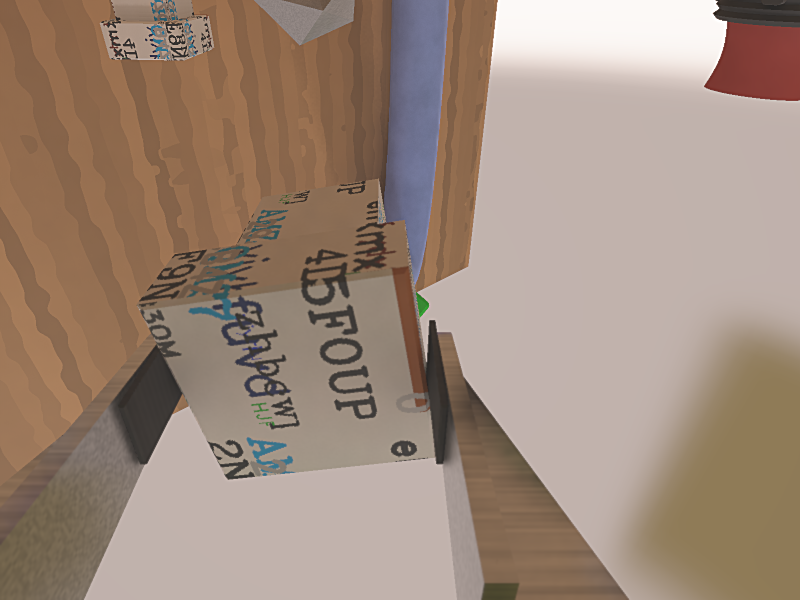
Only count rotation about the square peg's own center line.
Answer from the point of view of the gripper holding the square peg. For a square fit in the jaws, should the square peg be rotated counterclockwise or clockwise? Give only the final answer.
clockwise
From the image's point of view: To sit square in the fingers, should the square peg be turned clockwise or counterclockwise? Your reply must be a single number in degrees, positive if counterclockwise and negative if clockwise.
-9
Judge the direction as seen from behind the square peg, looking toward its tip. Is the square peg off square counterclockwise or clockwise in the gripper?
counterclockwise
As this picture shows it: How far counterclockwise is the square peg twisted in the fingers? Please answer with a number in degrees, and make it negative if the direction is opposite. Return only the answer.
9
